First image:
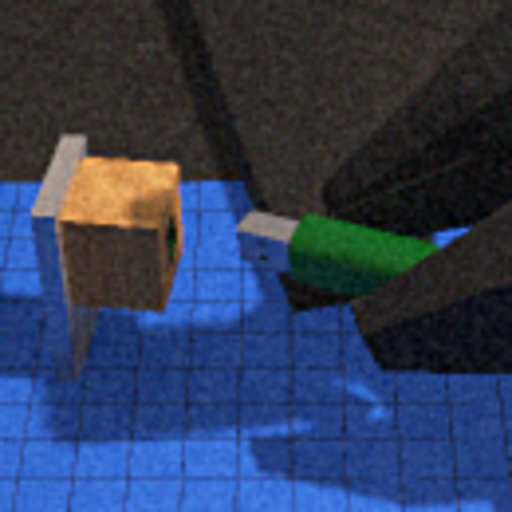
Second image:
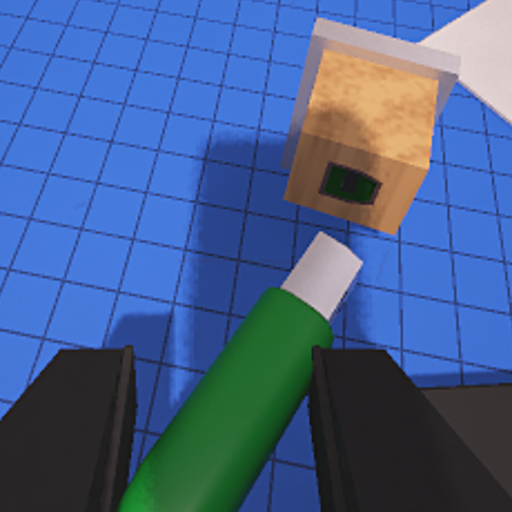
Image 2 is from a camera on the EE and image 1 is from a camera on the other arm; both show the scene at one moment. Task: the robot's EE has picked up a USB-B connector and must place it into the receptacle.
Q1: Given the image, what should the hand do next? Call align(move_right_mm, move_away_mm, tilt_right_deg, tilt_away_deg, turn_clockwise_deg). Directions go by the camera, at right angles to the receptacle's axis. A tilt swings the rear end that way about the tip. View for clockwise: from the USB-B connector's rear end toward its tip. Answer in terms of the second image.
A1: align(-0.4, 3.1, 18, 6, 4)
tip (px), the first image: (245, 232)
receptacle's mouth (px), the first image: (171, 239)
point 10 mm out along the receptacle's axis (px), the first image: (221, 243)
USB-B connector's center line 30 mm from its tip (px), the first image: (386, 268)
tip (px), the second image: (338, 258)
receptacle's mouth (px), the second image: (350, 185)
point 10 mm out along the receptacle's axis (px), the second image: (339, 238)
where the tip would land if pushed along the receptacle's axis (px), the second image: (354, 176)
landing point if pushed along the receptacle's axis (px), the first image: (170, 226)

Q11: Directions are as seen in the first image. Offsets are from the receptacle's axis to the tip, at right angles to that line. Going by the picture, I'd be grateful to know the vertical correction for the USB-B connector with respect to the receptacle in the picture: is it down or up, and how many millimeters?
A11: Down, 2 mm
